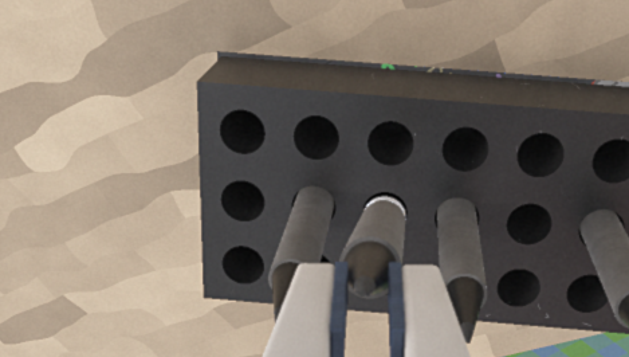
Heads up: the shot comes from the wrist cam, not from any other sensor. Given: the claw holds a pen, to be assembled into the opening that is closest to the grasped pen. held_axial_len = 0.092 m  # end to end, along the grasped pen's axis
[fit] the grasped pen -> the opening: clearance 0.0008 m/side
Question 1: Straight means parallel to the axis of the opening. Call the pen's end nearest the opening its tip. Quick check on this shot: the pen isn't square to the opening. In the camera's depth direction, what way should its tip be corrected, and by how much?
Toward the camera, 16°
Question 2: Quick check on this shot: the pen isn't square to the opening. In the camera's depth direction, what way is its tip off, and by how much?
Away from the camera, 16°
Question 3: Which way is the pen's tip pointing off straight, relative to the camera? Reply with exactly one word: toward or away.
away
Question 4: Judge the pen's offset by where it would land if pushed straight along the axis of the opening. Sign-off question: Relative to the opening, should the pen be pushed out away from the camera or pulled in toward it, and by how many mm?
Out away from the camera, 7.0 mm
